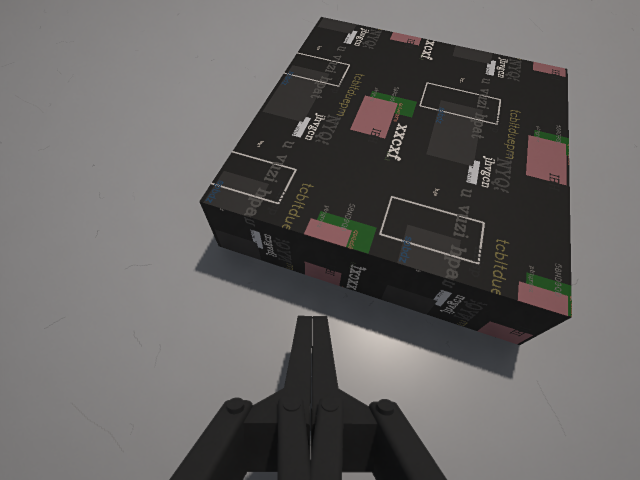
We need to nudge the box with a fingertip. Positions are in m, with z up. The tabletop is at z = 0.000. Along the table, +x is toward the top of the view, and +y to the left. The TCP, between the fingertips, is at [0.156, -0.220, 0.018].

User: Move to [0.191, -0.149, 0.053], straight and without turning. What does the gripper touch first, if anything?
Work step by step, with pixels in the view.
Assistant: Path of the gripper's tip: [312, 333] to [129, 216]
Height above the table: 0.018 m to 0.053 m
Nothing is in the way.
Answer: Nothing

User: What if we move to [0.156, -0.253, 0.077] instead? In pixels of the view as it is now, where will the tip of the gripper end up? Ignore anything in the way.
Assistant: [429, 273]
